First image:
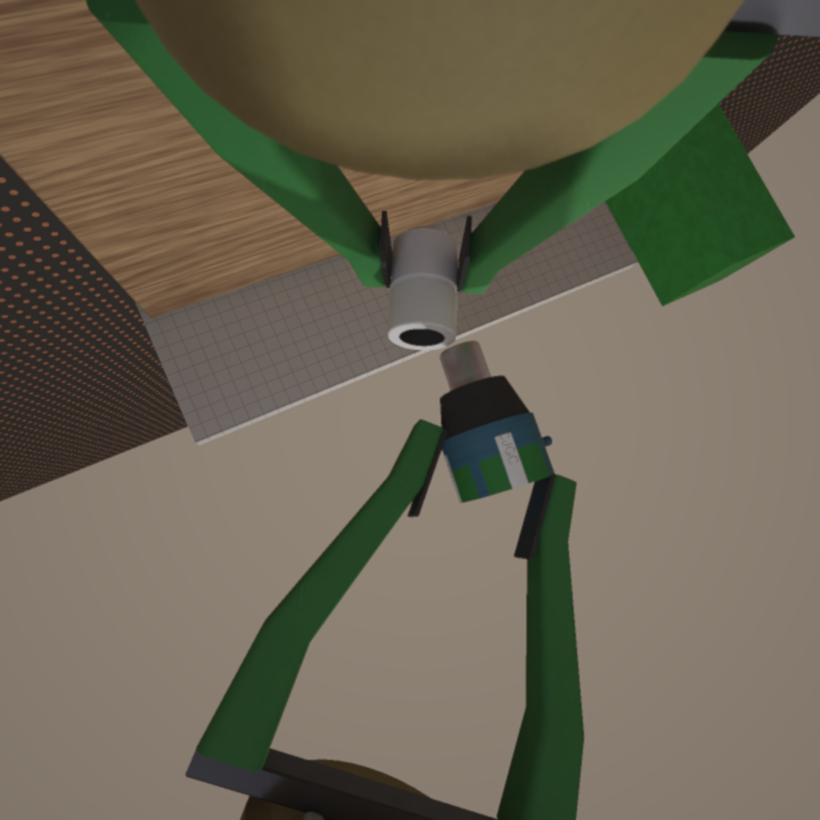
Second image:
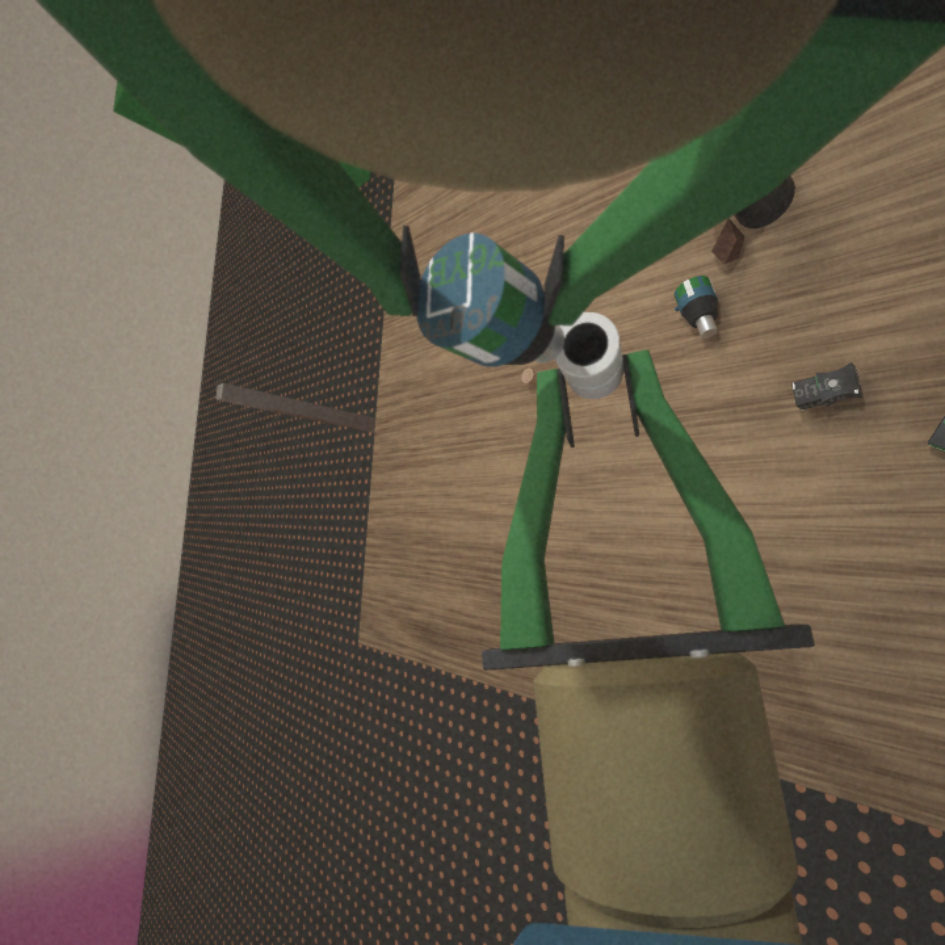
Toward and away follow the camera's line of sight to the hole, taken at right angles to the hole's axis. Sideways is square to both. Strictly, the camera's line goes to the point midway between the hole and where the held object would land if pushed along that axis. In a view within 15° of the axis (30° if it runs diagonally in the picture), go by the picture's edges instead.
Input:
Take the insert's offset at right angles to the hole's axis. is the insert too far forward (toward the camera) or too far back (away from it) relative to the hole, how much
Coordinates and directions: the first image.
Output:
too far back, 3 mm

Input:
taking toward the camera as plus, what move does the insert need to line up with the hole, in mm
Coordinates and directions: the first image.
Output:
+3 mm

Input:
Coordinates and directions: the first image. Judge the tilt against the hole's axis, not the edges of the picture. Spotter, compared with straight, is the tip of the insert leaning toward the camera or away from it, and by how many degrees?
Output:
Toward the camera, 5°

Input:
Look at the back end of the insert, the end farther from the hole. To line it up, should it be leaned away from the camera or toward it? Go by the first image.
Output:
Toward it

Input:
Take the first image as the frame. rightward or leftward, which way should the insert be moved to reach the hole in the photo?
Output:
leftward

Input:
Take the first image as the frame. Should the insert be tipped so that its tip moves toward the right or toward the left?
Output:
Its tip should move toward the right.
